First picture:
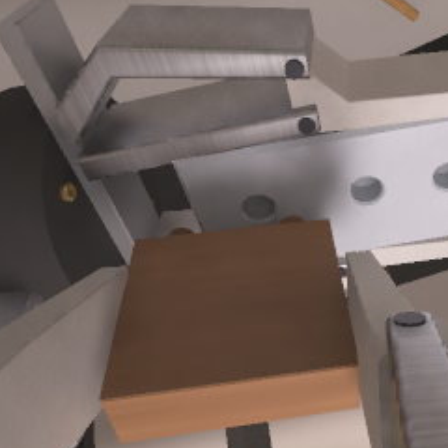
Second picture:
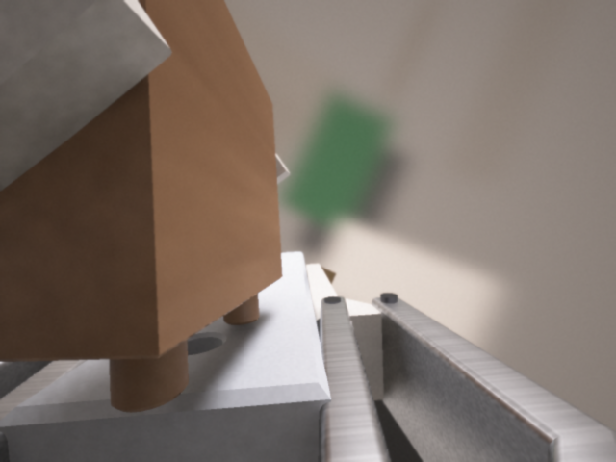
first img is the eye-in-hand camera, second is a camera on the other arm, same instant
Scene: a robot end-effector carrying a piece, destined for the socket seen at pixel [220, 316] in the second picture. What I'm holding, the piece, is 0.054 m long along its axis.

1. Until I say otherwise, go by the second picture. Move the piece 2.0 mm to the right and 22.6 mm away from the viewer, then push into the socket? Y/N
No. Tilt the piece's back end 4° toward the viewer, pivoting on its leading end. Twist it 8° anticlockwise, as seen from its back end. Then make that move, and push it straight in.
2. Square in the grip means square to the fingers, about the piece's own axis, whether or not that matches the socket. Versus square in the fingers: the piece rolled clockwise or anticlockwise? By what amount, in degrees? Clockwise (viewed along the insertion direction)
0°
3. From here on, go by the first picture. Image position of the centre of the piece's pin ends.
(237, 231)
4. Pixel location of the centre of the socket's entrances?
(312, 200)
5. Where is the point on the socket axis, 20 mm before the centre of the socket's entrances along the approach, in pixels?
(315, 250)
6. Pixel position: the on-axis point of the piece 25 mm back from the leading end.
(237, 298)
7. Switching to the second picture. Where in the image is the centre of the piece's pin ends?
(211, 346)
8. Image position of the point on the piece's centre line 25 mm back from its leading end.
(204, 198)
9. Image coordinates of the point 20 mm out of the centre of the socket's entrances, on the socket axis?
(214, 235)
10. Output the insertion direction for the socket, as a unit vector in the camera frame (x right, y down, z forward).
[0.06, 1.00, 0.03]
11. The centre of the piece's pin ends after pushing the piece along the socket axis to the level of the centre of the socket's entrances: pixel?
(212, 358)
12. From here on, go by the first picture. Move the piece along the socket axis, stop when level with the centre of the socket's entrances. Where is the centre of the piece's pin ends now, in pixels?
(238, 226)
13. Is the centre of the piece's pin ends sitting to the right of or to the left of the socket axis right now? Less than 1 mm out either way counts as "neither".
left
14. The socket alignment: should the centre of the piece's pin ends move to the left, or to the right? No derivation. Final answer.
right
